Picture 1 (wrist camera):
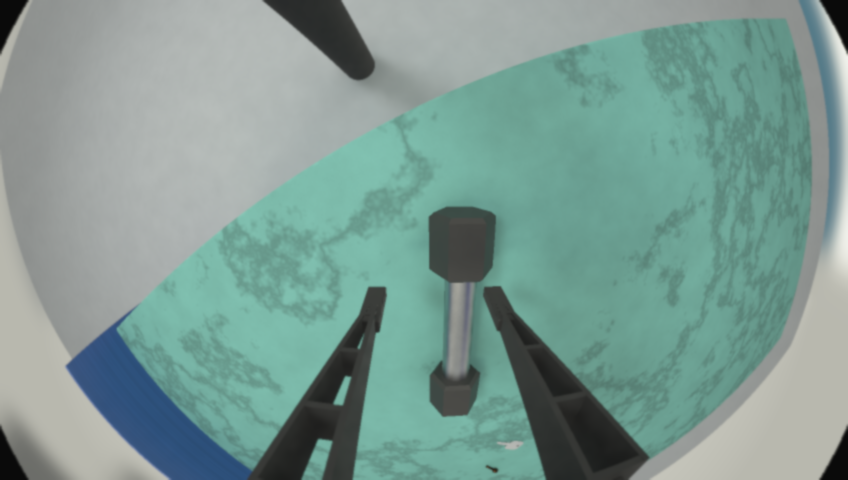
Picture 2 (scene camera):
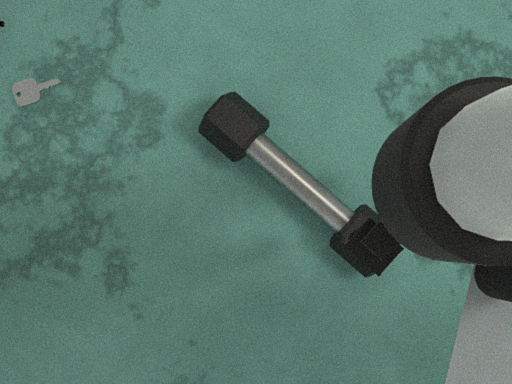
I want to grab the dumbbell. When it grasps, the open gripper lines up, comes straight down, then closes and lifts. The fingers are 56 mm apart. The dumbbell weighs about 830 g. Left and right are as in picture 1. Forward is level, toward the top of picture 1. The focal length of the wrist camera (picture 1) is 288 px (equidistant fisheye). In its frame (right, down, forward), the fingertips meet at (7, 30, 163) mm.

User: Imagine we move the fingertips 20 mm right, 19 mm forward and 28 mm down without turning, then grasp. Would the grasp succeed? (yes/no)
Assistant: no

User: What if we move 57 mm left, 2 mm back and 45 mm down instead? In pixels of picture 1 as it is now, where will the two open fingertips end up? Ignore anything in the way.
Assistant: (317, 263) and (391, 264)

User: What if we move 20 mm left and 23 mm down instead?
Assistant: (360, 274) and (445, 275)
